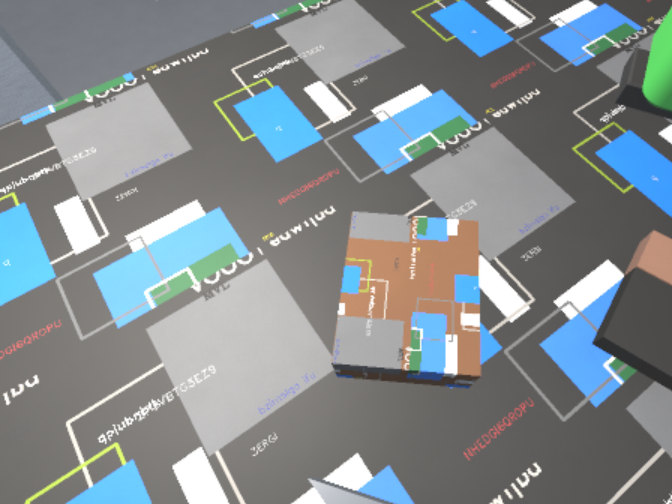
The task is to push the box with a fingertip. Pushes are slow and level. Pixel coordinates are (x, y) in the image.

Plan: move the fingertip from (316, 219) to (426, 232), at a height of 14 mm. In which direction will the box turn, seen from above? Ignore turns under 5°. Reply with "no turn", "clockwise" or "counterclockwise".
clockwise
